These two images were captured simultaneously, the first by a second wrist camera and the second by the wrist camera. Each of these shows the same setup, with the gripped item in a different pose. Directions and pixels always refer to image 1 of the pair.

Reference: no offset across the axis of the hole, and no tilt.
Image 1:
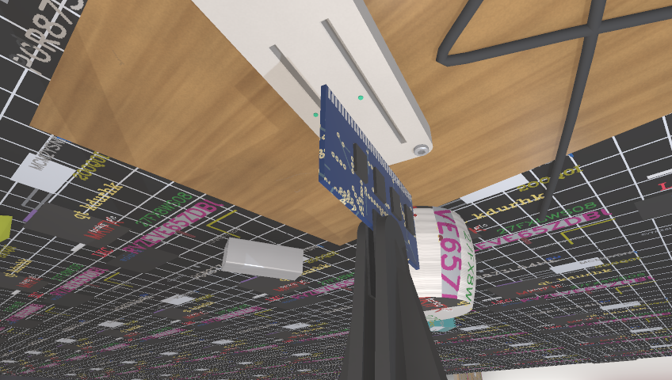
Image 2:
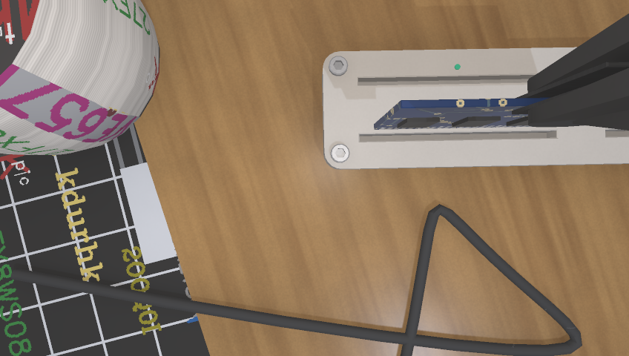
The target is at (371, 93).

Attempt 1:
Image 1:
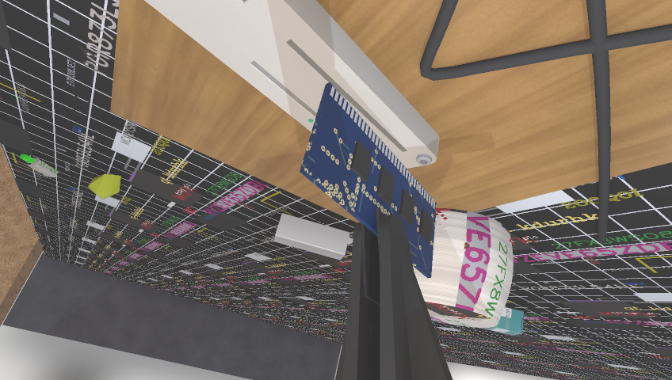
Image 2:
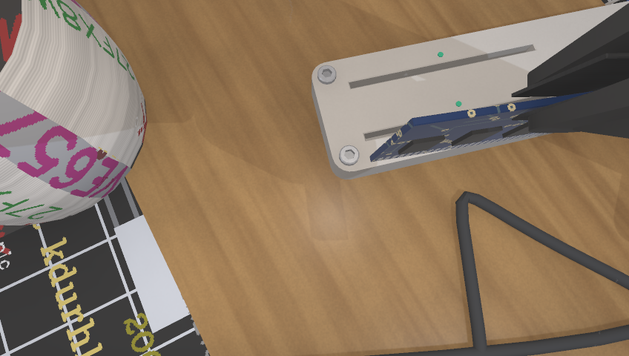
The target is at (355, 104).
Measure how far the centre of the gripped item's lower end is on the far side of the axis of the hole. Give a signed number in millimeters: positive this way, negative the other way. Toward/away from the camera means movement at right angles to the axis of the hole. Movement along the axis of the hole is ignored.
-6.3
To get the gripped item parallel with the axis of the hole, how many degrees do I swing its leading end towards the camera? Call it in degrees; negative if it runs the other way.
7

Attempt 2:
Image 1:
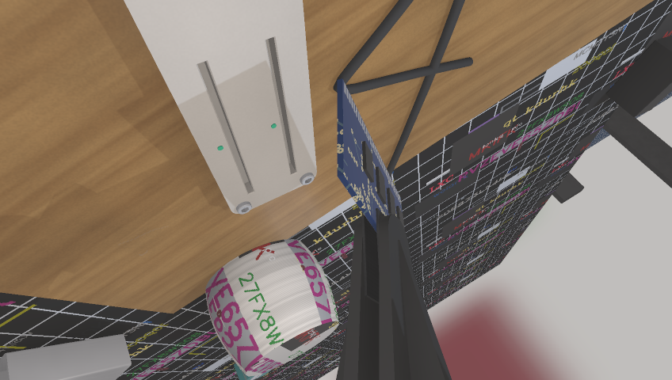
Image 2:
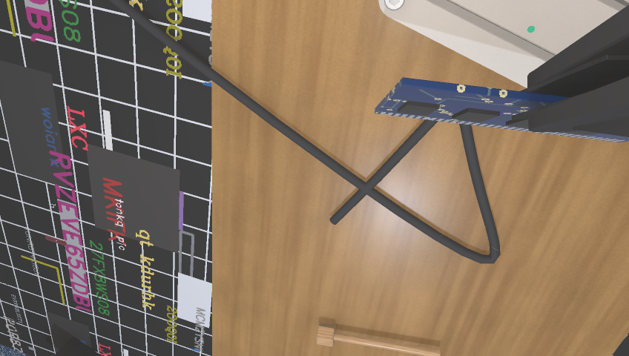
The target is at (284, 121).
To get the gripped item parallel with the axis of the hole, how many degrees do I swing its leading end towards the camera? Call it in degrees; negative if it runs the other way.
11

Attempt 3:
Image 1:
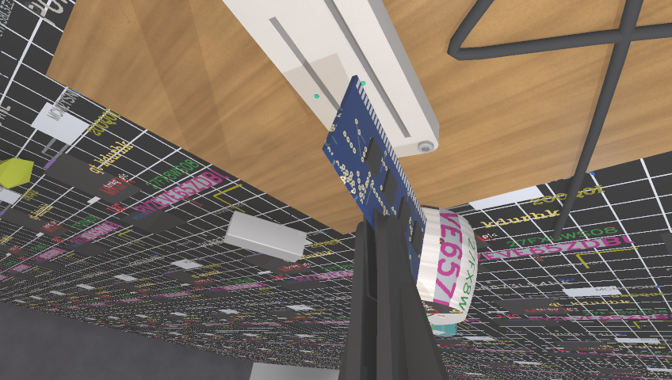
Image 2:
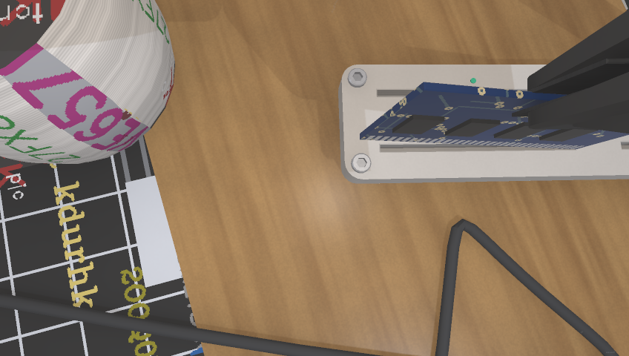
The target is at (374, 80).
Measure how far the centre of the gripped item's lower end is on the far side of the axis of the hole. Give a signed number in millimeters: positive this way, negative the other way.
10.5
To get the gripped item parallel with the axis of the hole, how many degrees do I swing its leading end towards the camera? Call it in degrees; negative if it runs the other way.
9

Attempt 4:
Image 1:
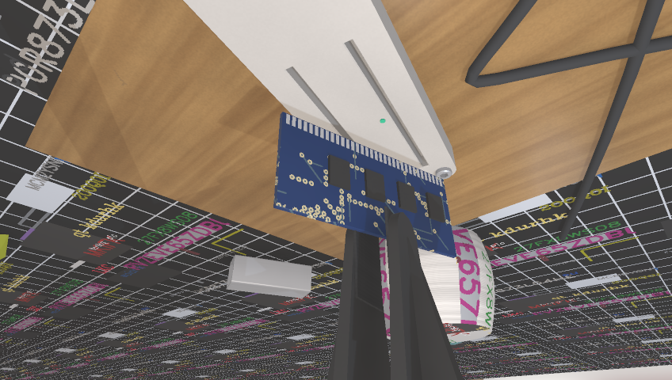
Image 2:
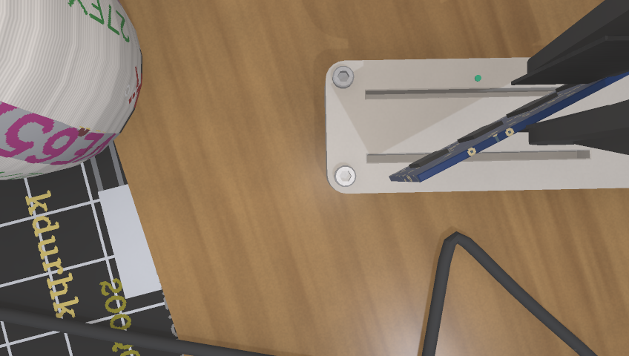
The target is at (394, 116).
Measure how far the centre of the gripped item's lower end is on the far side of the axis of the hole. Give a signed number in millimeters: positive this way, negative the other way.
2.6
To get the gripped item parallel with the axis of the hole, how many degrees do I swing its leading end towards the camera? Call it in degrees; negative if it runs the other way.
-2

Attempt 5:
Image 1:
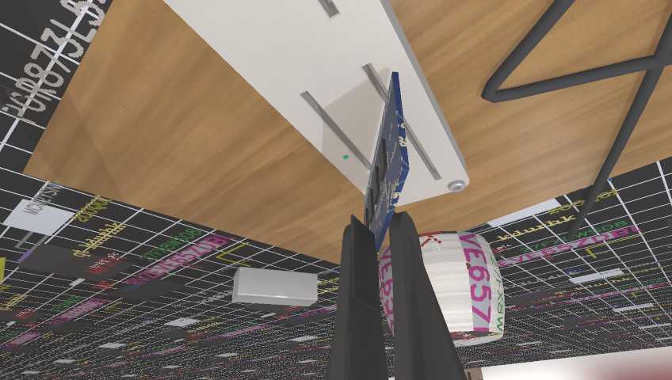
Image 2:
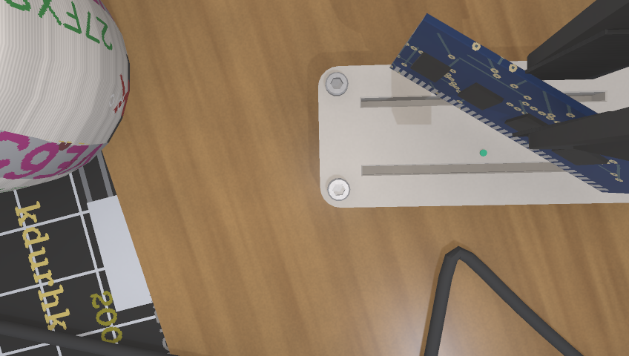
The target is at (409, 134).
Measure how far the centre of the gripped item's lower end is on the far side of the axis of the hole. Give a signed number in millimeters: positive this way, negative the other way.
0.9
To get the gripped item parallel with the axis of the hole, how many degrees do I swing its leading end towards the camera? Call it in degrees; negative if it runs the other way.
2
